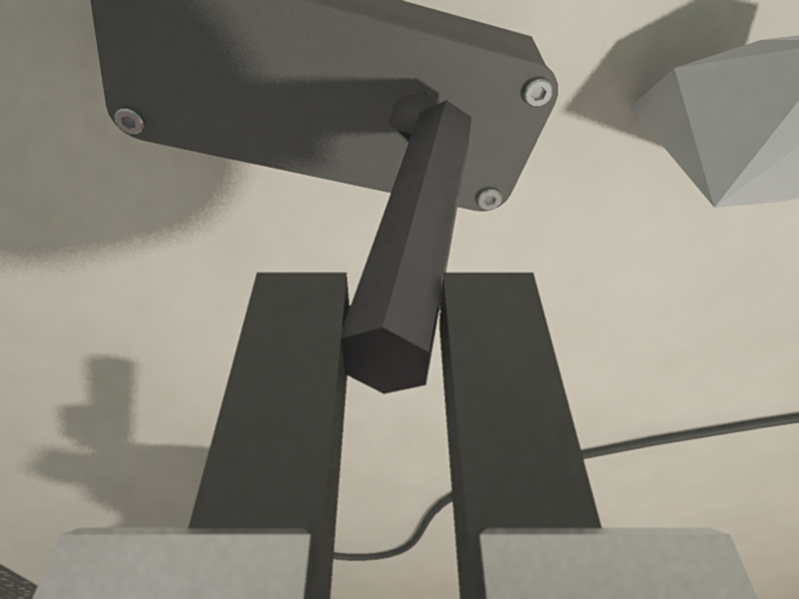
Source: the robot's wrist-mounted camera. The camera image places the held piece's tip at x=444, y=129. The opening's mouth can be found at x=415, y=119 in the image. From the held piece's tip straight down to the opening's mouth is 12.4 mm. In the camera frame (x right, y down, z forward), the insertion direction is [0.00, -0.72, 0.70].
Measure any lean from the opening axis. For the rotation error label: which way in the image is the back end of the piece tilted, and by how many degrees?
Left, 10°

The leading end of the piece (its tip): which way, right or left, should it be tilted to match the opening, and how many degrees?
Left, 10°

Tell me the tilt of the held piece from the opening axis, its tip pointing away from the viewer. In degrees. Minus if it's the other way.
4

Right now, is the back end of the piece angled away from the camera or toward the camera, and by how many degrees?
Toward the camera, 4 degrees

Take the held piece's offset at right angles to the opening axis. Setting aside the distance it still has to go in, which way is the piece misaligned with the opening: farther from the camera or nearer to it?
Nearer

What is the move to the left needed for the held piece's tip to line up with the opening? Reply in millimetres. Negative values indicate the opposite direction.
6.3

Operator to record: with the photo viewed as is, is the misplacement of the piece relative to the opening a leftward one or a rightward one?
Rightward

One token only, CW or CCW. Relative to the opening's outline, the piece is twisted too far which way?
CCW

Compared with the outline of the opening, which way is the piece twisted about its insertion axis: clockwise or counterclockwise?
It's twisted counterclockwise.

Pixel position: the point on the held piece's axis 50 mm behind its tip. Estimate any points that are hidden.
x=406, y=274

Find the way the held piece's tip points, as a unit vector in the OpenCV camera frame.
[0.18, -0.67, 0.72]

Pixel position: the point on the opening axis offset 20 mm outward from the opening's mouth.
x=417, y=164

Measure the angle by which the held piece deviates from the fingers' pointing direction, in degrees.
11°

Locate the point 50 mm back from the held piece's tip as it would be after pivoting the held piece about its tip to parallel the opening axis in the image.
x=465, y=291

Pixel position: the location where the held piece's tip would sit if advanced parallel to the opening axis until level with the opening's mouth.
x=440, y=103

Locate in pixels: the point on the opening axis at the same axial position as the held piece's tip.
x=416, y=145
